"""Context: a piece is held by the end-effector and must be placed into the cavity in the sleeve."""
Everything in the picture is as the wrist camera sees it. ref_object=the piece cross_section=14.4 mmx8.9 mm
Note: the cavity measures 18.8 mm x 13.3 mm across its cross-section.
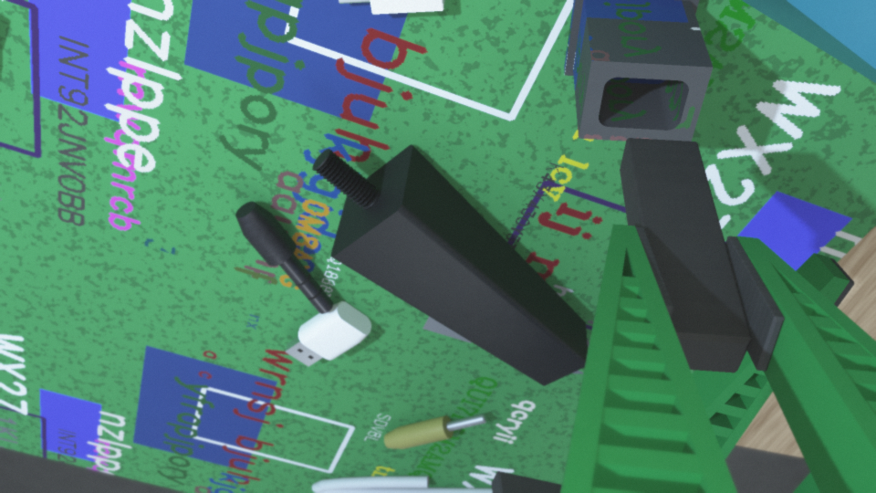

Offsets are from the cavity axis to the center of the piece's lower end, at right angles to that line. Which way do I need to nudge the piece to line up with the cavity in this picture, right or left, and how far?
Left, 1.0 mm
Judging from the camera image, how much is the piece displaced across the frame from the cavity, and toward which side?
1.0 mm toward the right
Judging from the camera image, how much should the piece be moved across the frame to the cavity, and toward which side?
1.0 mm toward the left
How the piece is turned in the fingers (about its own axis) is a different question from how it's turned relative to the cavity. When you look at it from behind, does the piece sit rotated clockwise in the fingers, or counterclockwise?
counterclockwise
